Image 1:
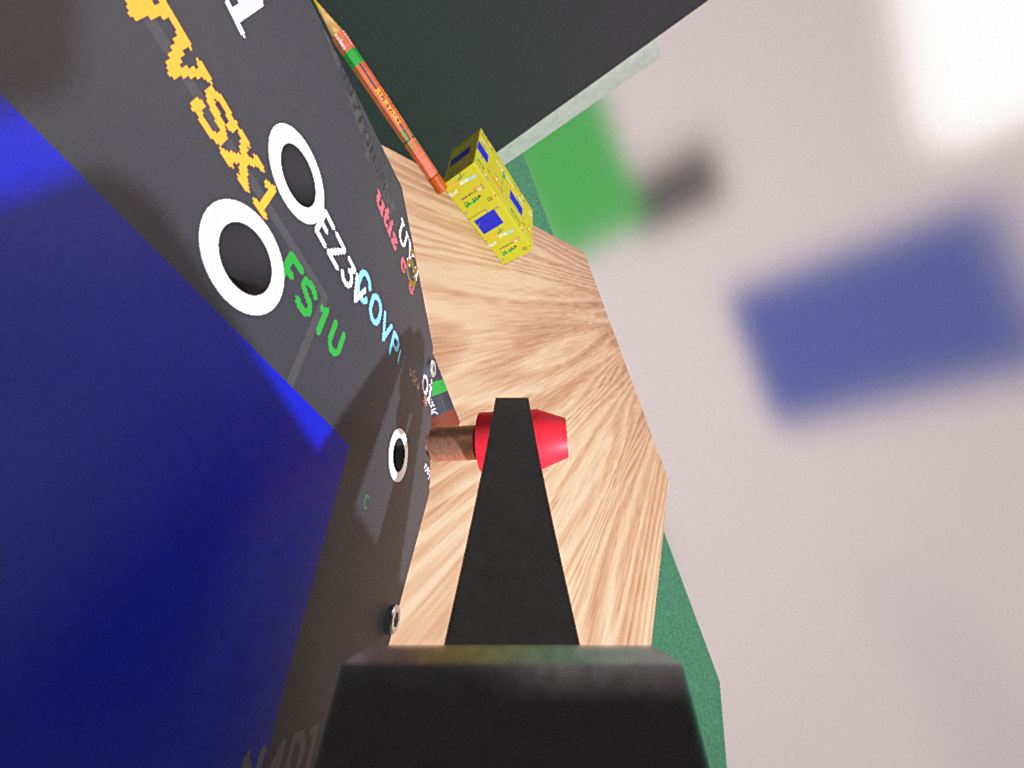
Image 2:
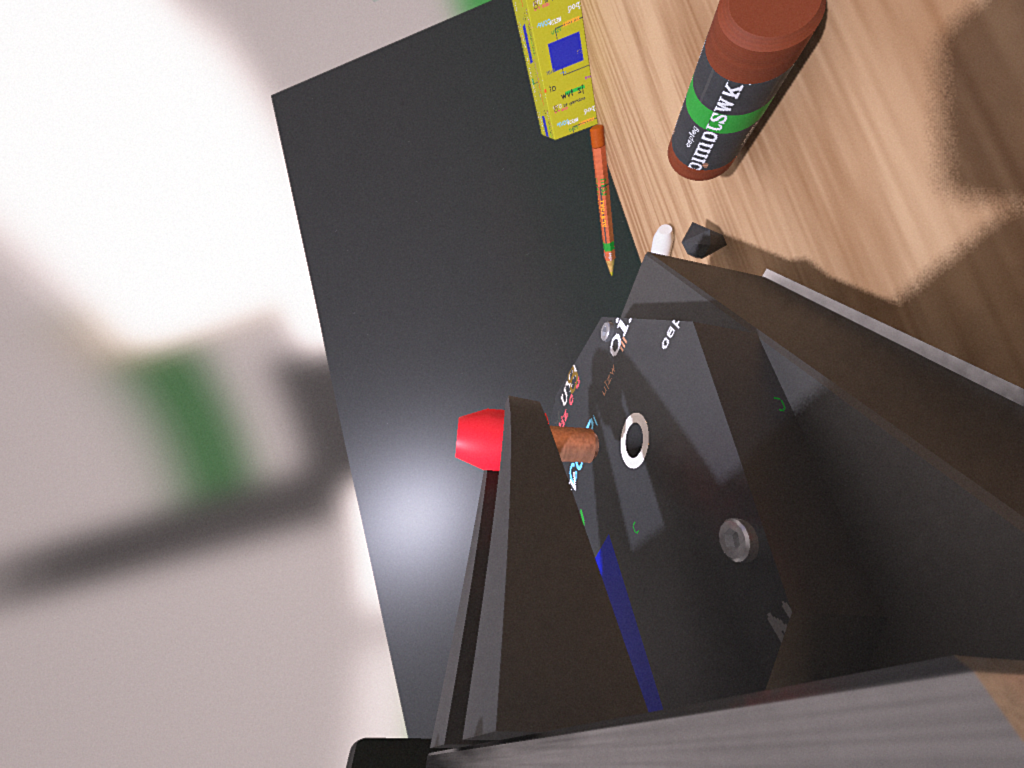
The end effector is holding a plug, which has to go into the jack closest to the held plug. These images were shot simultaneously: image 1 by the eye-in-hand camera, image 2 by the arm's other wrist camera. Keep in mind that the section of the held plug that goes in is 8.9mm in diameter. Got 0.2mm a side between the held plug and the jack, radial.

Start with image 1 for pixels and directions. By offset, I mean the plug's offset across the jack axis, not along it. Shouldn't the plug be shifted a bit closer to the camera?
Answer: No
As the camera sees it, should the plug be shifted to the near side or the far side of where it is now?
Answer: the far side
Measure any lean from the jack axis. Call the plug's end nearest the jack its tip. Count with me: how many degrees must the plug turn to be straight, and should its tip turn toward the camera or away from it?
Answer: 4 degrees, toward the camera.
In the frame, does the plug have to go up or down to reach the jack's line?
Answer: It has to go down in the frame.
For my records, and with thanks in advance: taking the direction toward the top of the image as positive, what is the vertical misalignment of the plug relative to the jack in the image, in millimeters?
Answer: +2.5 mm
